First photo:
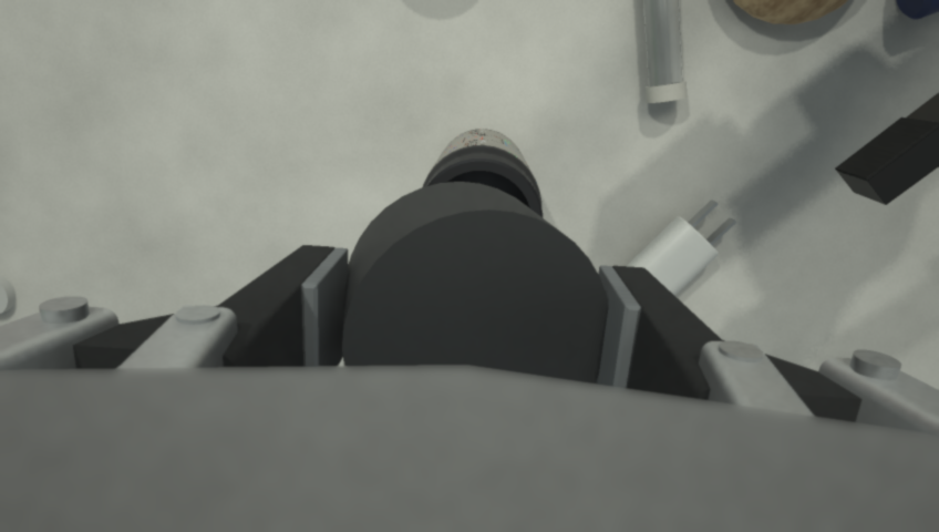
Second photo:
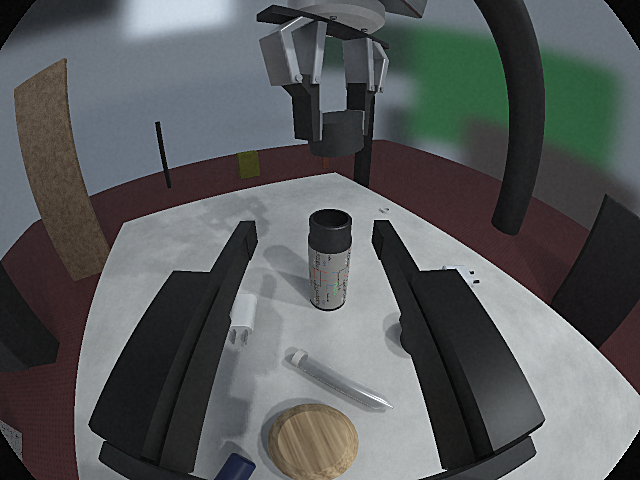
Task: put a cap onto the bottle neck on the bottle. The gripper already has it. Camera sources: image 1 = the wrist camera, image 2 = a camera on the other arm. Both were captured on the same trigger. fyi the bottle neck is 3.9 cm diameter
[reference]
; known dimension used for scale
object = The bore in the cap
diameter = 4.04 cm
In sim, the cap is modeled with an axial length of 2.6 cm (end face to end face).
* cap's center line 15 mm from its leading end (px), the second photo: [334, 129]
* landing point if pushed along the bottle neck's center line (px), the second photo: [334, 216]
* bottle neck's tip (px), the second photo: [330, 217]
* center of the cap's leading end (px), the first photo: [455, 289]
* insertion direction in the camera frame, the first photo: [0.03, -0.29, 0.96]

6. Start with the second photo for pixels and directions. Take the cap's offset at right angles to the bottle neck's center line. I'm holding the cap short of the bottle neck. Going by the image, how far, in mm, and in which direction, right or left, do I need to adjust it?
3.2 mm, left

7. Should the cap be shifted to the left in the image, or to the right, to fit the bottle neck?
It should be shifted to the left.
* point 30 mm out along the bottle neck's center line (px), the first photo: [478, 248]
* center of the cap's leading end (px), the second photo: [336, 147]

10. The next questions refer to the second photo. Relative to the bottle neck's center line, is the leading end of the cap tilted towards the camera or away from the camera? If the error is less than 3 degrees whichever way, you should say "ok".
away

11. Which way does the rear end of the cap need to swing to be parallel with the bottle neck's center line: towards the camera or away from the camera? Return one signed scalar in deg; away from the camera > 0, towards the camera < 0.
9.0

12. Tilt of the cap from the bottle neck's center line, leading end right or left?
right
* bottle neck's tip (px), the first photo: [479, 222]
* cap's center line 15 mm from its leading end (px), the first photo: [469, 318]
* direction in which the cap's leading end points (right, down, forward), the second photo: [0.15, 0.73, 0.66]

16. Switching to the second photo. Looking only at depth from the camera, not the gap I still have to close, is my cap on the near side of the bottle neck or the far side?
It's on the far side.

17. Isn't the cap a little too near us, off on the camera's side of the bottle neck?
No
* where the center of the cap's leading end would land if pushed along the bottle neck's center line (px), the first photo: [465, 220]
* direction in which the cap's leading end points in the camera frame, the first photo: [-0.19, -0.30, 0.94]
